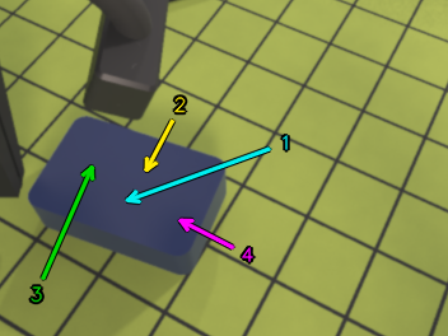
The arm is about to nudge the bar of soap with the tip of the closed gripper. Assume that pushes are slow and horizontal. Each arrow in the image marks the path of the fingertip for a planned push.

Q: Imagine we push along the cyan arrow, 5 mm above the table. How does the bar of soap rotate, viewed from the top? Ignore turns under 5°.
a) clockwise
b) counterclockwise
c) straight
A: a
